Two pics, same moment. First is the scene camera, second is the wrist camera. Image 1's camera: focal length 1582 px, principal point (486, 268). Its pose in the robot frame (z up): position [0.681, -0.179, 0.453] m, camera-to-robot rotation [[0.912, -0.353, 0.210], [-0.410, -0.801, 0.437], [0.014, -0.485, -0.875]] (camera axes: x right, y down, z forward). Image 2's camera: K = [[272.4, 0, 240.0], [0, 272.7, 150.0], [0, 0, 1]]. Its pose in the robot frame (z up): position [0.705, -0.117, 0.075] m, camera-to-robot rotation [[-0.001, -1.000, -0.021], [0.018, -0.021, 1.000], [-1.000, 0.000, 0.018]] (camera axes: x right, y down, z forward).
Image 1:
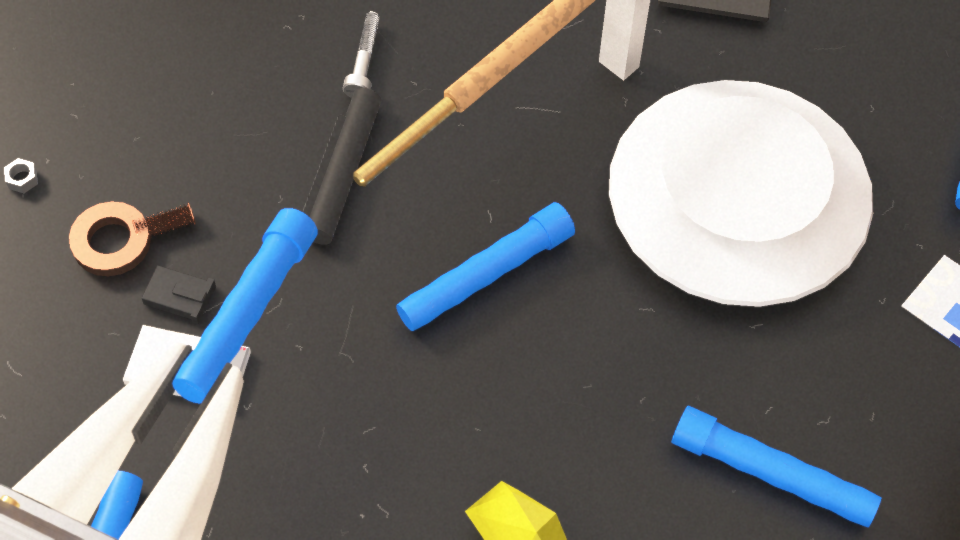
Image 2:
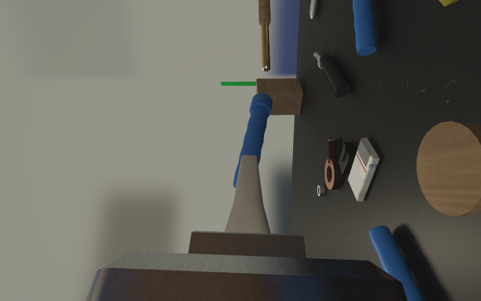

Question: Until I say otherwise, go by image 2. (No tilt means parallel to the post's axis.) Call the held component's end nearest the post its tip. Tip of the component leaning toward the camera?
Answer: No
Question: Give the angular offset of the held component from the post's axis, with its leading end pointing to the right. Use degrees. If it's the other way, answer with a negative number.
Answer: 8.5
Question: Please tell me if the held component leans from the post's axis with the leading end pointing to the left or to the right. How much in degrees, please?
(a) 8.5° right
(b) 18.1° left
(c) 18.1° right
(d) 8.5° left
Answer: a
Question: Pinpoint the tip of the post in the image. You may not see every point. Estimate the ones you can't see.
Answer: (266, 69)
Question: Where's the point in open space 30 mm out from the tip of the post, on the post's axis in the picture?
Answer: (267, 111)
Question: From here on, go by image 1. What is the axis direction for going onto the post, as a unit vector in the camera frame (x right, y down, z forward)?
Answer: [0.70, -0.62, 0.36]
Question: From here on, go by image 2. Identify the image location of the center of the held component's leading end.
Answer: (262, 101)
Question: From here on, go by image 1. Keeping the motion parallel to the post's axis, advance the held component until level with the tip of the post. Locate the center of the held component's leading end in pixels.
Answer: (356, 175)
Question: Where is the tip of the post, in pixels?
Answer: (357, 181)
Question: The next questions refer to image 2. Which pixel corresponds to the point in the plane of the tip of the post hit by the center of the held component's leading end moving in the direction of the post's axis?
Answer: (261, 70)
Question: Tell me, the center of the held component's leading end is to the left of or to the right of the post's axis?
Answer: left
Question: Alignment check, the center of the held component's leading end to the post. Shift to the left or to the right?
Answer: right
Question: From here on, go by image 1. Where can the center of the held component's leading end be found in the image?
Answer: (298, 223)
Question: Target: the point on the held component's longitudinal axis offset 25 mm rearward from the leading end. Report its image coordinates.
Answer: (257, 286)
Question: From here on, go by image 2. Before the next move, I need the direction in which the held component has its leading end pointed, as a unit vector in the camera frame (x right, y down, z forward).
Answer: [0.19, -0.73, 0.65]
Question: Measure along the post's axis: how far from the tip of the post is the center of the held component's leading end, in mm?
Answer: 23.0 mm
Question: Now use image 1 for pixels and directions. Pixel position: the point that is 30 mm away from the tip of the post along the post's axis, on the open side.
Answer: (281, 244)
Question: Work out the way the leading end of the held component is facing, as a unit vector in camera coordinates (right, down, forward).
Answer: [0.38, -0.71, 0.60]
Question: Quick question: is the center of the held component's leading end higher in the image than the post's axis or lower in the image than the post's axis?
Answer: higher
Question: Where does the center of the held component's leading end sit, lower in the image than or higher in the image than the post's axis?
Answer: higher
